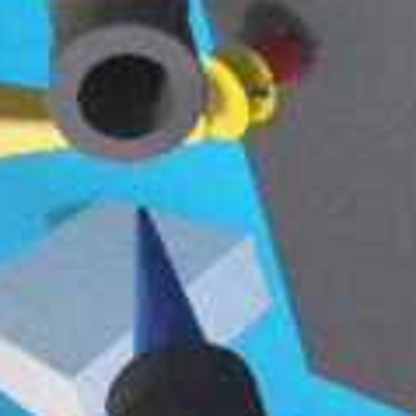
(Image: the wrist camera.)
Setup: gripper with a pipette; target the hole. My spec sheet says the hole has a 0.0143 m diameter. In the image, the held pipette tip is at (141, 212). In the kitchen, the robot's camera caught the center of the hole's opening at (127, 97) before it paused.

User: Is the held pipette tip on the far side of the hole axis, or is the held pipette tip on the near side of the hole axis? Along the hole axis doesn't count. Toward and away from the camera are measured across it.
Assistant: far side

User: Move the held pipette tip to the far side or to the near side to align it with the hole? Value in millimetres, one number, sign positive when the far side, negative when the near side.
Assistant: -13.4

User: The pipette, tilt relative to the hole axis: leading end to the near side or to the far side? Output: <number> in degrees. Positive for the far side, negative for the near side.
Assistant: 2

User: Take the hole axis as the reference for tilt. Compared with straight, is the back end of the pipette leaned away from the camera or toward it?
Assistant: Toward the camera
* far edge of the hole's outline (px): (131, 139)
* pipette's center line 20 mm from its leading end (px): (163, 314)
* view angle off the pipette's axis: 36 deg
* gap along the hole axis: 8.9 mm
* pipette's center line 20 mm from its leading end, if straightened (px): (152, 320)
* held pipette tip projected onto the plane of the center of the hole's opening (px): (137, 174)
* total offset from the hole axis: 13.4 mm
